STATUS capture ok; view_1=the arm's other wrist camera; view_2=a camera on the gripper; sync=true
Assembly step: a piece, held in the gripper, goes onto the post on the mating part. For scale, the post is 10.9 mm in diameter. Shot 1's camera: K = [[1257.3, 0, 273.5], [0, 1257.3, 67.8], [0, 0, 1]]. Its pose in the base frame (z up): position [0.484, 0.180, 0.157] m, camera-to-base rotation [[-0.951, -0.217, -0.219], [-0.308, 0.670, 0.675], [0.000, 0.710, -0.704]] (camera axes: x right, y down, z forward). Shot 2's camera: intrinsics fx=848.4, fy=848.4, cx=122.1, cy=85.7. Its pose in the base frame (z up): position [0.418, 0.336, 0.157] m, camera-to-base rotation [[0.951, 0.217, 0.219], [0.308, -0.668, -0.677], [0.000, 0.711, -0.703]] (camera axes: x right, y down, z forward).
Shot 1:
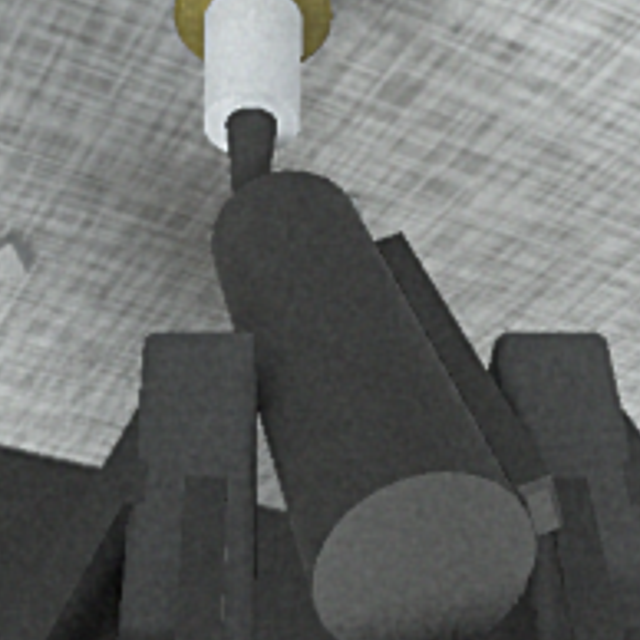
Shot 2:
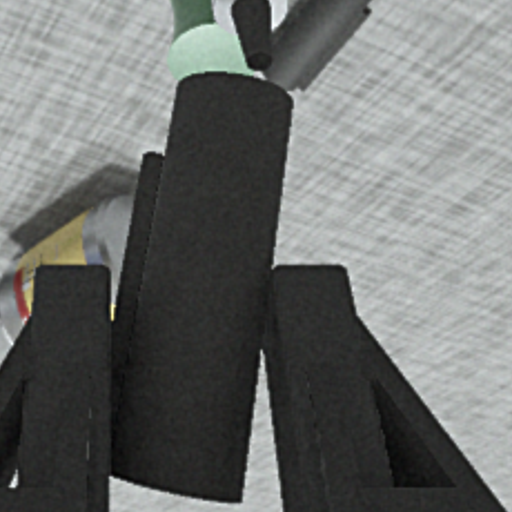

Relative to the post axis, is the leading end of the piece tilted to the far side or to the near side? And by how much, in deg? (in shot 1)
25° to the far side
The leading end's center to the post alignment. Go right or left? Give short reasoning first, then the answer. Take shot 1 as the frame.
Leading end at (285,237), post at (249,202)
Gap along the axis ≈ 4.8 mm
Pushed straight on, it lands at (285,198)
Its miss has a component of 35.3 px right
Scale that way ≈ 10.34 px/mm
Offset = 35.3 / 10.34 = 3.4 mm
Final answer: Left
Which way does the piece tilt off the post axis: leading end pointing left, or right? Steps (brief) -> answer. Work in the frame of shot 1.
Leading end at (285,237)
30 mm back along its center line: (367,430)
If it were straight, that would be at (288,551)
The difference has a component of 74.1 px right
At about 13.43 px/mm, that's 74.1 / 13.43 = 5.5 mm
Its tail end leans asin(5.5 / 30) = 11° that way, so its leading end points left
Final answer: Left
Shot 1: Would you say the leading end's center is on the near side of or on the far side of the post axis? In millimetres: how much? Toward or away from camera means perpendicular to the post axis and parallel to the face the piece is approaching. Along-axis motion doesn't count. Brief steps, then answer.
Shot 1: leading end at (285,237), post at (249,202)
Shot 2: leading end at (234,93), post at (259,62)
Let g be the gap along the axis, d the offset away from shot 1's camera, and s the offset to the right in shot 1
s ≈ 3.4 mm
In shot 1 it looks 3.2 mm out along the axis: 0.78 g + 0.62 d - 0.01 s = 3.2
In shot 2 it looks 3.2 mm out along the axis: 0.7 g - 0.69 d - 0.17 s = 3.2
Solving: g = 4.7 mm, d = -0.7 mm
Final answer: 0.7 mm to the near side
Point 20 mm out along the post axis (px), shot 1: (246,385)
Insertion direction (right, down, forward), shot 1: [0.00, -0.71, 0.70]
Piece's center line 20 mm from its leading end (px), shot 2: (209,257)
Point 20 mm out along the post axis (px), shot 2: (280,190)
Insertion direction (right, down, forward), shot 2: [0.00, -0.71, 0.70]
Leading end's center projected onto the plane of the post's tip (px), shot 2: (231,66)
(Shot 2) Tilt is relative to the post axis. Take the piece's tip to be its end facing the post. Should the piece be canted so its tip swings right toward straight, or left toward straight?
Left
